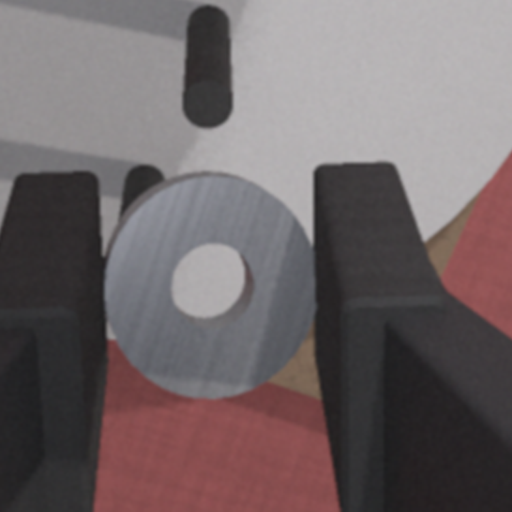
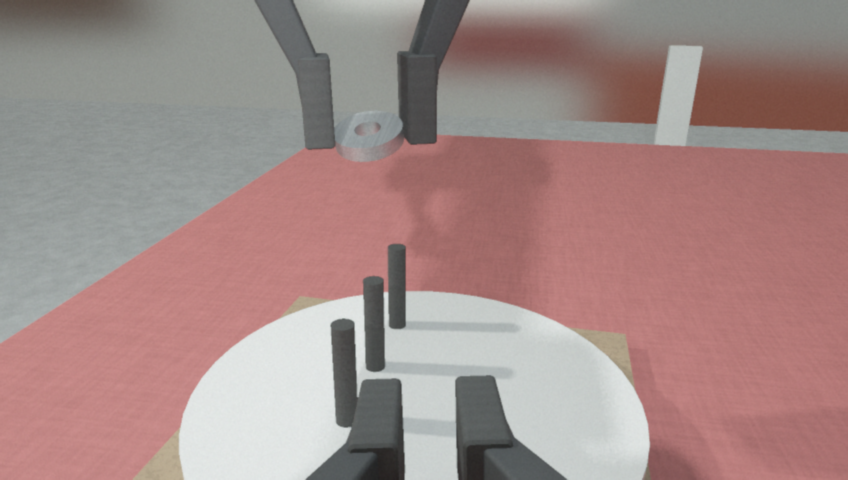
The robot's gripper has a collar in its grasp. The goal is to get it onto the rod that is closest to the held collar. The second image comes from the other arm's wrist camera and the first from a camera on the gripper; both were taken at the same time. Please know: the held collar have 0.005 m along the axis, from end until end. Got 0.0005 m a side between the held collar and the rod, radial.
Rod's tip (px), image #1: [207, 105]
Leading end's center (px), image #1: [205, 276]
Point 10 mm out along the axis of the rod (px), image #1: [207, 136]
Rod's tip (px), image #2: [373, 280]
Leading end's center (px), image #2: [370, 142]
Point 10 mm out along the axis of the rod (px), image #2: [372, 251]
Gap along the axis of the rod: 44.3 mm
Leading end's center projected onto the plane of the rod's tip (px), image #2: [373, 281]
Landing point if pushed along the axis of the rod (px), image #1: [207, 100]
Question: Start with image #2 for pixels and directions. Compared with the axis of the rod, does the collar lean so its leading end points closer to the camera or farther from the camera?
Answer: Farther
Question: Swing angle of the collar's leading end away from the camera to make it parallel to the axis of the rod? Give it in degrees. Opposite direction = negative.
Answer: -19
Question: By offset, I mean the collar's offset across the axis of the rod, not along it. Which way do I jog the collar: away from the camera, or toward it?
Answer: away
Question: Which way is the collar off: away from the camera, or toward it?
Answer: toward
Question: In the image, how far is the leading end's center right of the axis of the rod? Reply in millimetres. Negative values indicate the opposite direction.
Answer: 0.1
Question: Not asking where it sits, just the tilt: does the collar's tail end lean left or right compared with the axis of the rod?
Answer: Left
